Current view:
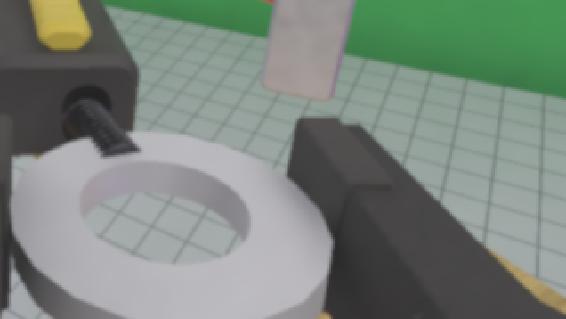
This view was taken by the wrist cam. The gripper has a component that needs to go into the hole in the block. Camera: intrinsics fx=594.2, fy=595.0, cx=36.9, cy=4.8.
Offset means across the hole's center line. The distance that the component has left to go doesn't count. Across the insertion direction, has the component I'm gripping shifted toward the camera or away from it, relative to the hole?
It has shifted toward the camera.
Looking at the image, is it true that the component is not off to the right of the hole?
Yes
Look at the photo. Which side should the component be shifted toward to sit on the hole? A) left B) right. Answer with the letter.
B
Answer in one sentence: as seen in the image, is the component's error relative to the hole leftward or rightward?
Its error is leftward.
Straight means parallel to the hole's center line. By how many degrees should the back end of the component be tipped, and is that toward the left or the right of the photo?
11°, toward the left.
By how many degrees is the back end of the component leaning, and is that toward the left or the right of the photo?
11°, toward the right.
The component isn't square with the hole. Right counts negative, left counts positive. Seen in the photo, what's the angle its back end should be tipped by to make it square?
11°
